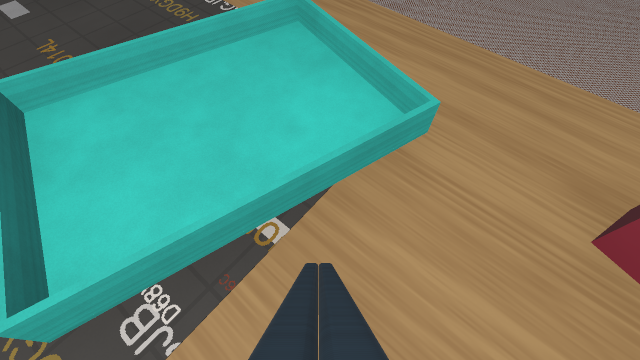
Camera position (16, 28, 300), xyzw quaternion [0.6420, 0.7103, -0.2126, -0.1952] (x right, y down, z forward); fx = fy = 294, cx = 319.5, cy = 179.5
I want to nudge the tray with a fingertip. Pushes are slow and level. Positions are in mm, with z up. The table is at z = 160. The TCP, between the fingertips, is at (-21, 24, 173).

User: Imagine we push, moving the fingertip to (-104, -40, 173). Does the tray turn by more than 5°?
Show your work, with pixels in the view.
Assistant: The push goes from (318, 273) to (226, 122).
In the view, it goes mostly up.
The center of mass is at (217, 116). Projected to the push's height, it's at (214, 109).
The push's line passes through the center of mass.
Pushing up, through the center of mass, slides it with almost no turn.
Answer: No
